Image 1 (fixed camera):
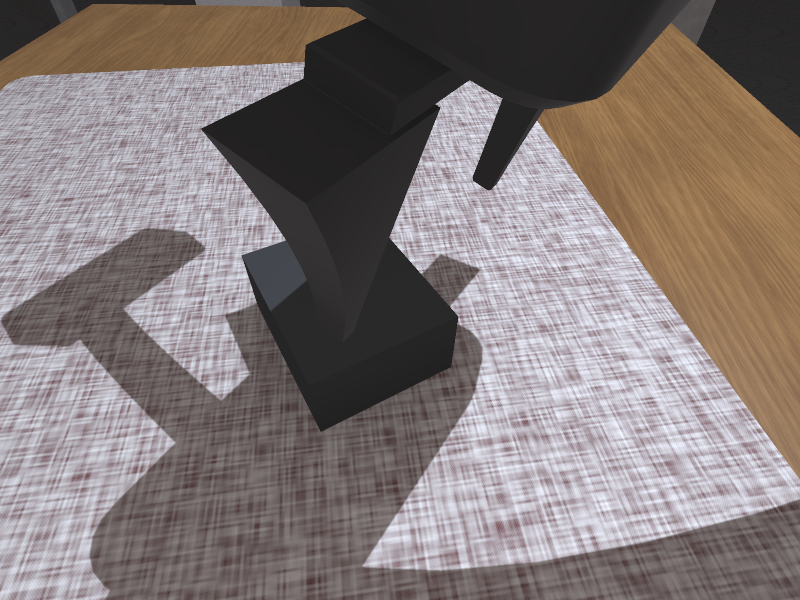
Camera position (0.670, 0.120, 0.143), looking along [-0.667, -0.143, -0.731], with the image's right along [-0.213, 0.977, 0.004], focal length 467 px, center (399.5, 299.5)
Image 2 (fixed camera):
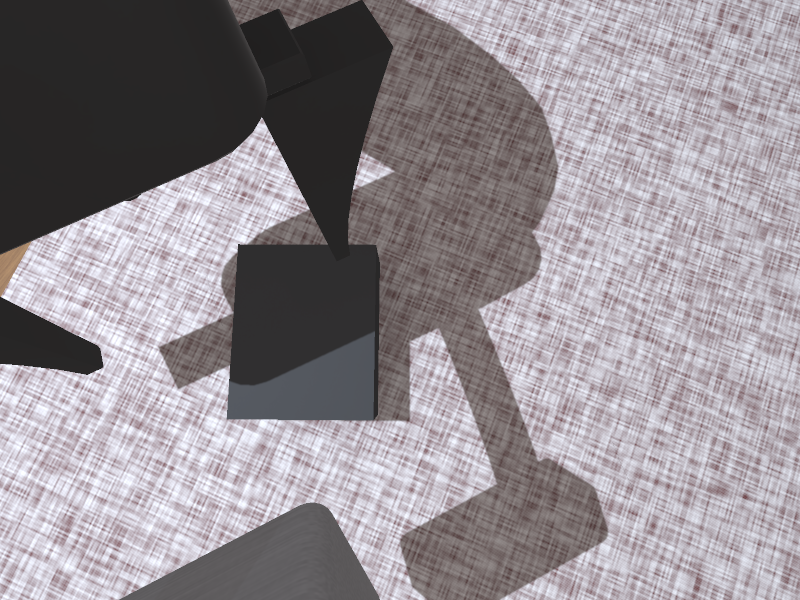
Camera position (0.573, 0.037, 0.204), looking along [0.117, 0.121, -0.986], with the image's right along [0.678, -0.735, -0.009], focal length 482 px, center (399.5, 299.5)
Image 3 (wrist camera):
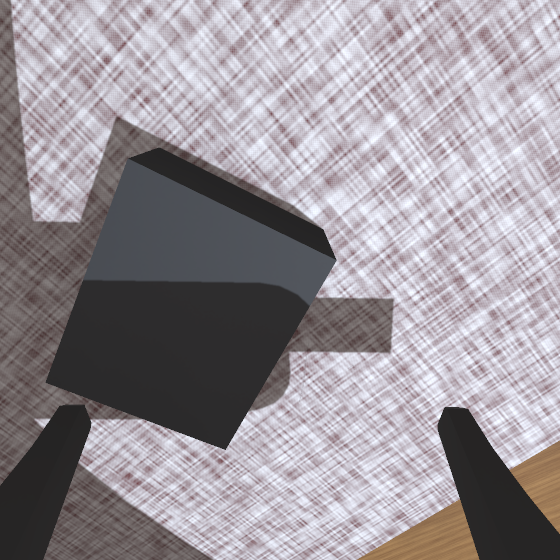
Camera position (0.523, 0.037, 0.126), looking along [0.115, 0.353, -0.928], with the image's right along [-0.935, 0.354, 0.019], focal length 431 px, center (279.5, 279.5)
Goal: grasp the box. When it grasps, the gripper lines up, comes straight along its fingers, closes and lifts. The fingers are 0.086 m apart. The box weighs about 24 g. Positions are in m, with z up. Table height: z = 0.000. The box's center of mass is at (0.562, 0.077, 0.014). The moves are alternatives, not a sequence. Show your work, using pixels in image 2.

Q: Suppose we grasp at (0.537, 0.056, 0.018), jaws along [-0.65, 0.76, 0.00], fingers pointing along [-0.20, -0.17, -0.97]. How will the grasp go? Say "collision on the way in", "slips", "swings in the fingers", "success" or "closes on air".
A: Open fingertips: (190, 415) and (417, 423)
Their height above the table: 0.018 m
Way in: clear.
The fingers overlap it by 0.012 m from their tips.
Width at the pads: 0.052 m
Once gripped, the pads press on it head-on.
Weight: about 24 g
Center of mass: (310, 333)
The pads can hold that.
Answer: success

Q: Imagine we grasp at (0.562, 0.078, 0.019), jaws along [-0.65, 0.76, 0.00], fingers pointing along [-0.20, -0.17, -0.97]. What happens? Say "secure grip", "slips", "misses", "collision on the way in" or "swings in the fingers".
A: Open fingertips: (195, 326) and (416, 333)
Their height above the table: 0.019 m
Way in: clear.
The fingers overlap it by 0.011 m from their tips.
Width at the pads: 0.052 m
Once gripped, the pads press on it head-on.
Weight: about 24 g
Center of mass: (310, 333)
The pads can hold that.
Answer: secure grip

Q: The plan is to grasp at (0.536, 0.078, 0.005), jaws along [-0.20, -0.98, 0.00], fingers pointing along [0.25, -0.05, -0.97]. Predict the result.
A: Open fingertips: (213, 297) and (328, 471)
Their height above the table: 0.005 m
Way in: clear.
The fingers overlap it by 0.025 m from their tips.
They meet a corner or a slope.
That's too steep for friction to hold.
Answer: It slips out as the fingers close.

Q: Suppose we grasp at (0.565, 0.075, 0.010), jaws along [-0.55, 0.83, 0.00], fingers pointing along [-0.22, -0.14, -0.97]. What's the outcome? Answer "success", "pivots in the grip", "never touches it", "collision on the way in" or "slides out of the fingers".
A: Open fingertips: (217, 315) and (426, 349)
Their height above the table: 0.010 m
Way in: clear.
The fingers overlap it by 0.020 m from their tips.
Width at the pads: 0.054 m
Once gripped, the pads press on it about 5° from head-on.
Weight: about 24 g
Center of mass: (310, 333)
The pads can hold that.
Answer: success

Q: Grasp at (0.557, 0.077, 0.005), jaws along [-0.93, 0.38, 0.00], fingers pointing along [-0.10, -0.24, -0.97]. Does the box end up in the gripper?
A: Open fingertips: (209, 390) and (400, 301)
Their height above the table: 0.005 m
Way in: clear.
The fingers overlap it by 0.025 m from their tips.
Width at the pads: 0.062 m
Once gripped, the pads press on it about 20° from head-on.
Weight: about 24 g
Center of mass: (310, 333)
The pads can hold that.
Answer: Yes.

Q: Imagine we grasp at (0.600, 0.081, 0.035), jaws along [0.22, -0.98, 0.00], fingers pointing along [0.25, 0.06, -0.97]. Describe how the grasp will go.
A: Open fingertips: (265, 189) and (468, 303)
Their height above the table: 0.035 m
Way in: clear.
Between the pads: nothing. They close 0.005 m short of it.
Answer: The fingers miss it, and close on air.
